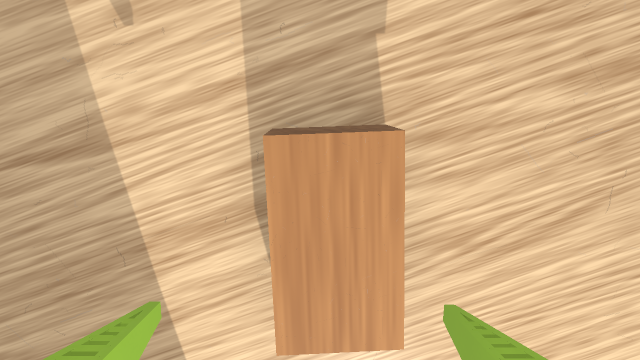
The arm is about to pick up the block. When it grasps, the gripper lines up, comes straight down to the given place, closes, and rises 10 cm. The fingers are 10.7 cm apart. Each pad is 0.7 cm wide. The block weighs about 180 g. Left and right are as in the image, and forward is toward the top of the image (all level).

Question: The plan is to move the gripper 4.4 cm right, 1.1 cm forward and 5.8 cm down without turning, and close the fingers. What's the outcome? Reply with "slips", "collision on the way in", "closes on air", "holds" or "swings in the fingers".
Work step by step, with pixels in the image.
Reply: Open fingertips: [286, 231] and [491, 234]
Their height above the table: 2.2 cm
Way in: a finger hits the block at [274, 255].
Answer: collision on the way in

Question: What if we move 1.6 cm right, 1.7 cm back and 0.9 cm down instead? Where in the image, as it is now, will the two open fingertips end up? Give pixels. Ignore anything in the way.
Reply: [212, 336] and [472, 338]

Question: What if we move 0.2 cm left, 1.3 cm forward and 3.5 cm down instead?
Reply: [181, 243] and [415, 246]
